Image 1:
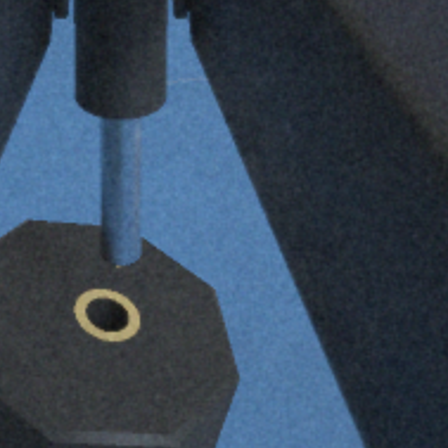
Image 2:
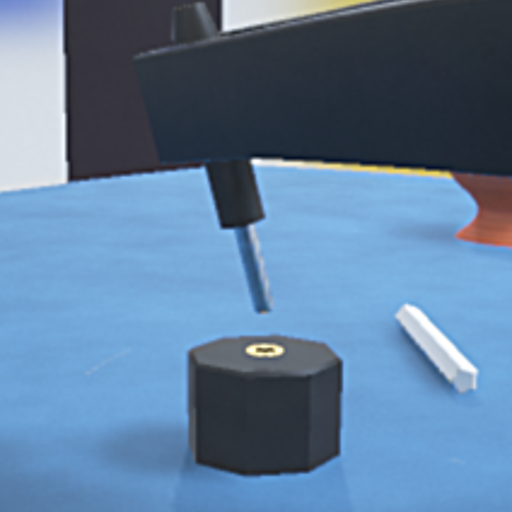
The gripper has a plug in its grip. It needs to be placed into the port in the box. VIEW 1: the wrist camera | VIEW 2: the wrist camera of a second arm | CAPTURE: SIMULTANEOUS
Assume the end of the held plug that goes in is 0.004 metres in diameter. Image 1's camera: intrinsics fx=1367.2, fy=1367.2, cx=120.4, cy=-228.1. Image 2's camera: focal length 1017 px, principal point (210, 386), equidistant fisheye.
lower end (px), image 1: (120, 257)
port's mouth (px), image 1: (107, 314)
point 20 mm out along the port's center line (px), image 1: (155, 158)
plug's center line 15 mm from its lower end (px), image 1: (120, 123)
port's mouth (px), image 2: (264, 350)
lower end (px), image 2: (264, 311)
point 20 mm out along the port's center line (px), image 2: (265, 247)
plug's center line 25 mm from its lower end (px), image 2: (233, 185)
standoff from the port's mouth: 7.9 mm
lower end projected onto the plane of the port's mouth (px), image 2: (264, 351)
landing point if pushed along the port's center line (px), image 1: (102, 317)
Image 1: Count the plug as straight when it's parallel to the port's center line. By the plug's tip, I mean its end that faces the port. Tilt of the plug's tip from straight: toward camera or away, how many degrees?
Toward, 3.0°
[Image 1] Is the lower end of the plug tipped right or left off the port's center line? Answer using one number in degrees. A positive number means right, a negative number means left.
14.4
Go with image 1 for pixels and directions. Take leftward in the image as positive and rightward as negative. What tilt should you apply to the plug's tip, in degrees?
14.4°
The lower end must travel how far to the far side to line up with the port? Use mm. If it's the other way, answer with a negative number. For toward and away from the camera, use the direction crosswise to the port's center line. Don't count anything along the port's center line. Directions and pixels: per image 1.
0.5
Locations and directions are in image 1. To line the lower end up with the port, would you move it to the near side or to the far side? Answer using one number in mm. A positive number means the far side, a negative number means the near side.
0.5
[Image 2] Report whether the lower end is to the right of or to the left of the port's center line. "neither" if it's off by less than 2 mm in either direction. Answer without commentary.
neither
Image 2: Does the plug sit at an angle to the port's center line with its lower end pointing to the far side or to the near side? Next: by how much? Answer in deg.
6.0° to the far side
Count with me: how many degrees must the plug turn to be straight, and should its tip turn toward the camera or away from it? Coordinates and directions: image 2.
6.0 degrees, toward the camera.
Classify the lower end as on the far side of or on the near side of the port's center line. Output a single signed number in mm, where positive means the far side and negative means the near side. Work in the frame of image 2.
-0.6
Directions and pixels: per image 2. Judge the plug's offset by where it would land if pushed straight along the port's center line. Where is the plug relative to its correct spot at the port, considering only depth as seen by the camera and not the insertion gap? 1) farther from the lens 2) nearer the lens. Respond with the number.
2
